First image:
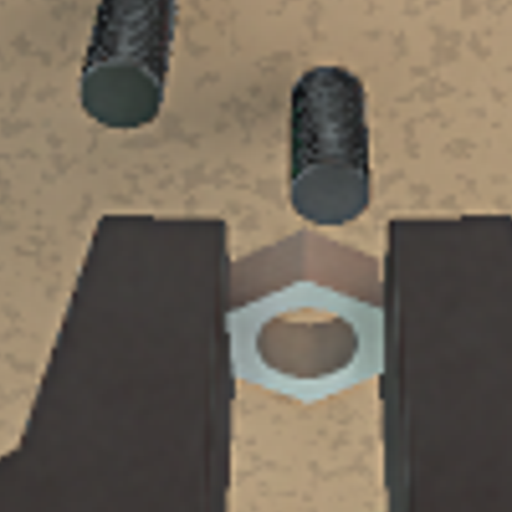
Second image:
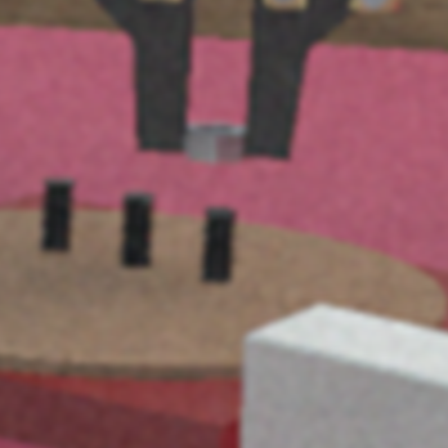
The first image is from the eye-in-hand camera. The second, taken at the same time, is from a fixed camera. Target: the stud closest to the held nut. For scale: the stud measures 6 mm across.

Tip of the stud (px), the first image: (330, 196)
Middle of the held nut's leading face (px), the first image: (307, 289)
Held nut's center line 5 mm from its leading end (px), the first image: (307, 343)
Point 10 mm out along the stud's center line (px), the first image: (332, 292)
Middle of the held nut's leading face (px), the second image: (214, 157)
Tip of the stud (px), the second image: (220, 209)
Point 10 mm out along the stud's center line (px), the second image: (224, 151)
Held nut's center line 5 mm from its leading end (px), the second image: (215, 128)
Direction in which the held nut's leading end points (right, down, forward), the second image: [-0.07, 0.99, 0.13]
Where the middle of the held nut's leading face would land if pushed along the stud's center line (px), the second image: (210, 209)
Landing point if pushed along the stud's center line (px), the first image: (307, 203)
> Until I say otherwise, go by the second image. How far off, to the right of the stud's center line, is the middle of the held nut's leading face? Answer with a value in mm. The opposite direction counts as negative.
-1.6
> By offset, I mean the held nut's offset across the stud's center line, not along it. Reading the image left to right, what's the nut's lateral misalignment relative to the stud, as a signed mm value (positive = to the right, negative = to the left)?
-1.6 mm
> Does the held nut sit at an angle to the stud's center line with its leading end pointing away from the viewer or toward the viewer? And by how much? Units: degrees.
0.0°
